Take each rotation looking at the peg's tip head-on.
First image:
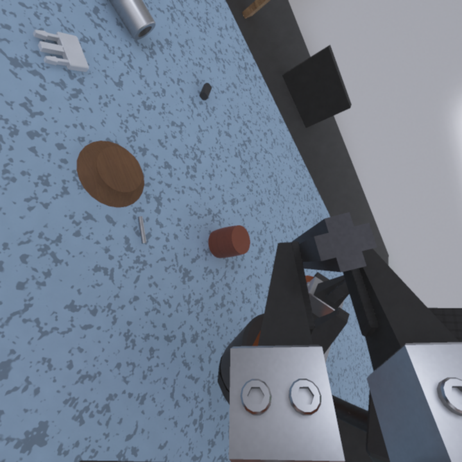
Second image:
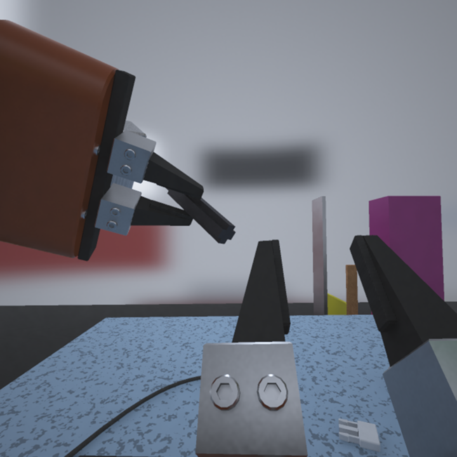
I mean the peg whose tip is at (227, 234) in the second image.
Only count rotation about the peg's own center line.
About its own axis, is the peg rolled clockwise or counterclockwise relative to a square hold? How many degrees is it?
11° clockwise
